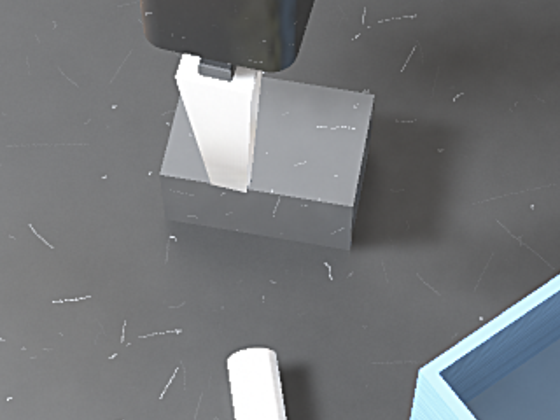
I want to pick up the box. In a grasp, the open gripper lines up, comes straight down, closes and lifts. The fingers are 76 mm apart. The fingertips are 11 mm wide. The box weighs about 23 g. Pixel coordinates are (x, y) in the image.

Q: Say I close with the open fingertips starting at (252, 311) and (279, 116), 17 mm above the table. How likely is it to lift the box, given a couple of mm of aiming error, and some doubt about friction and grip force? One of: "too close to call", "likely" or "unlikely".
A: unlikely
